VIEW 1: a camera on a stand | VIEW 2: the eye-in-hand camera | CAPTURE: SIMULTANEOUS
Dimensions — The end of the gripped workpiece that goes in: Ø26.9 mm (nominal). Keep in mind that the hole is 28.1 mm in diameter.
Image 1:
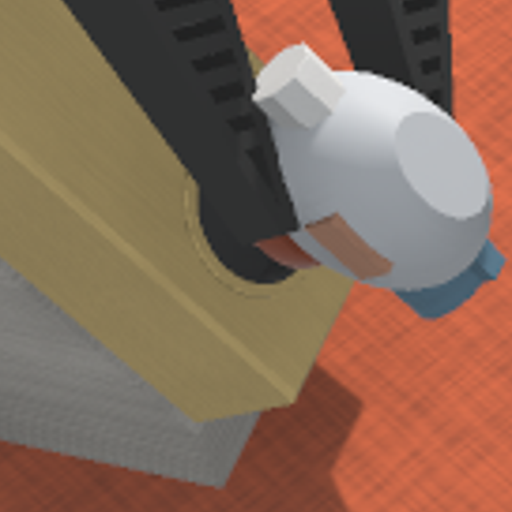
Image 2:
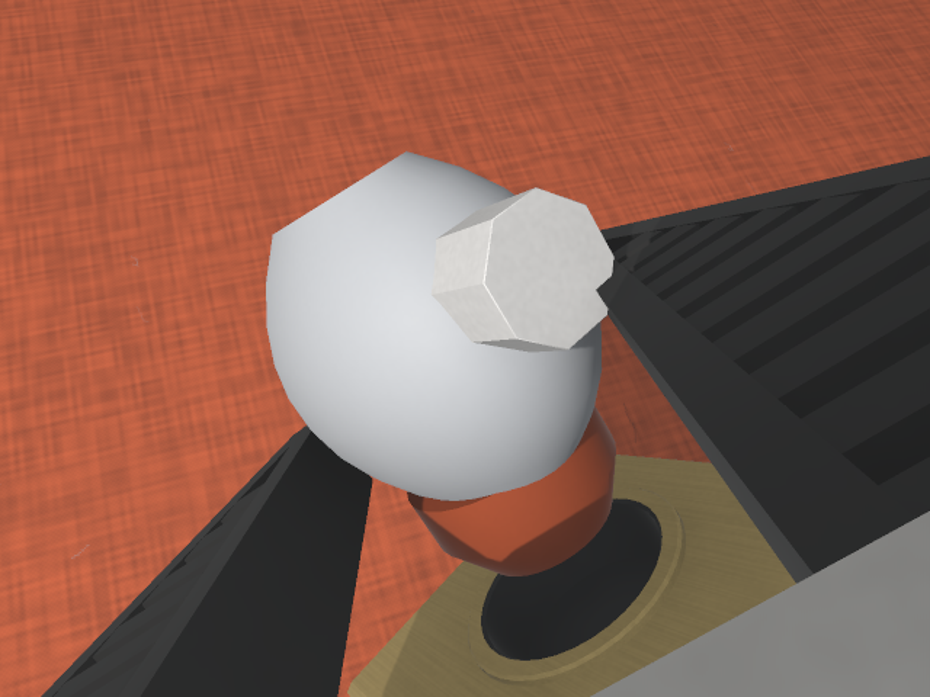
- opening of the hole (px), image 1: (255, 213)
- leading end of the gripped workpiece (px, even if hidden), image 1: (274, 206)
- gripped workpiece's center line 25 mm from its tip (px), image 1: (354, 186)
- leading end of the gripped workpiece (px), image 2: (548, 525)
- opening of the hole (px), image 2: (567, 572)
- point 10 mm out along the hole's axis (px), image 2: (527, 519)
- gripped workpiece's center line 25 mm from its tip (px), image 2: (452, 374)
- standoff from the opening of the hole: 0.80 cm
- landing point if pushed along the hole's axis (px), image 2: (580, 567)
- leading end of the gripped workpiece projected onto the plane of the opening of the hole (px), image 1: (248, 213)
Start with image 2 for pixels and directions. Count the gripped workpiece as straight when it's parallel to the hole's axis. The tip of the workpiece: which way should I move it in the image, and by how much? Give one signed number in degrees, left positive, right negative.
-3.9°
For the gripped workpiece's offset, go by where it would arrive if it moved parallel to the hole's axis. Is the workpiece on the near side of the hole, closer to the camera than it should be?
Yes
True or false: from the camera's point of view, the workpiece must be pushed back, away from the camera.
True
